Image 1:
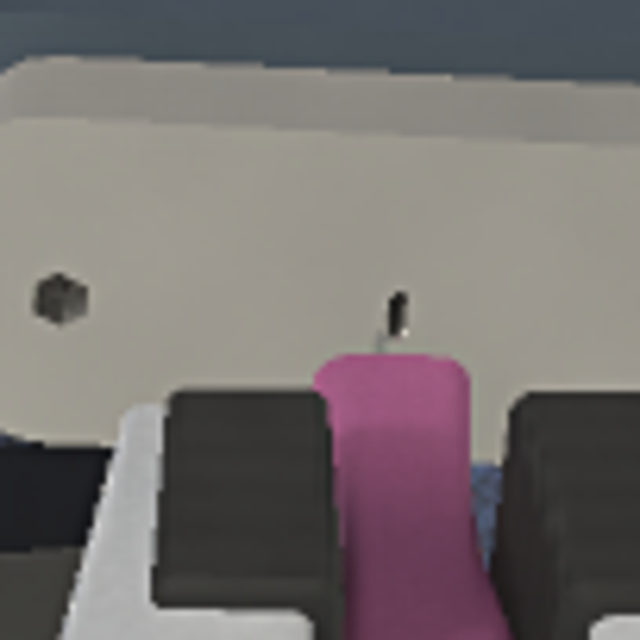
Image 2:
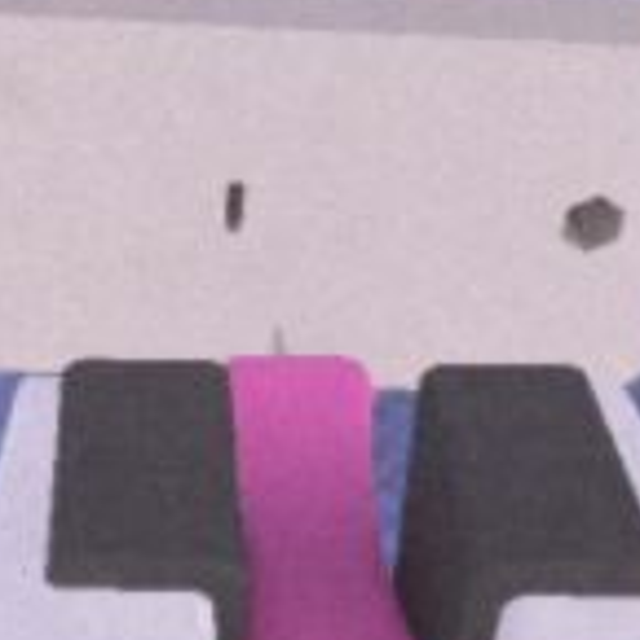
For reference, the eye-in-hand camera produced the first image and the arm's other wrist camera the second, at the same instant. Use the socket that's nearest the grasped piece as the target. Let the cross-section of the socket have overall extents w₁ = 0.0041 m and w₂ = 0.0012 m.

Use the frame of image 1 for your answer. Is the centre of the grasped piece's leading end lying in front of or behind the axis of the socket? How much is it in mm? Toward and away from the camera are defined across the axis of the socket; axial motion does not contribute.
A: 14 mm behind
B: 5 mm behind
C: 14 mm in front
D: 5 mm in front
D
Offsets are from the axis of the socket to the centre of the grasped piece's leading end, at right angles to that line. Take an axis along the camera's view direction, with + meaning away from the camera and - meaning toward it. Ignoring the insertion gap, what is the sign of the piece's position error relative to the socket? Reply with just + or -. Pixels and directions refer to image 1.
-
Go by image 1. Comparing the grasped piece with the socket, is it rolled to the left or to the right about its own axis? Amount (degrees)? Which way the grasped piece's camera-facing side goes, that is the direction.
left, 2.4°
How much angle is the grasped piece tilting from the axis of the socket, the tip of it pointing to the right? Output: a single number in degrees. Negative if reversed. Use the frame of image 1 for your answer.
0.1
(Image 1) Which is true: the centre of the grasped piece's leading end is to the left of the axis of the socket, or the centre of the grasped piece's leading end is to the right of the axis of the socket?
left
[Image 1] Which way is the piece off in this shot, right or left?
It's off to the left.
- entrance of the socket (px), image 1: (396, 316)
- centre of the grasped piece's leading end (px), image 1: (379, 351)
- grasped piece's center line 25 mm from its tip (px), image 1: (412, 608)
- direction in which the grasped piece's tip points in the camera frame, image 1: [0.02, -0.53, 0.85]
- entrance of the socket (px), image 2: (234, 207)
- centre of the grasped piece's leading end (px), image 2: (277, 348)
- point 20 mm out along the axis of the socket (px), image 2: (250, 369)
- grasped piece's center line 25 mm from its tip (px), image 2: (312, 618)
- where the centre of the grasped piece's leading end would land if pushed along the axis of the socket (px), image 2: (265, 259)
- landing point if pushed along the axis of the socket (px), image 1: (367, 267)
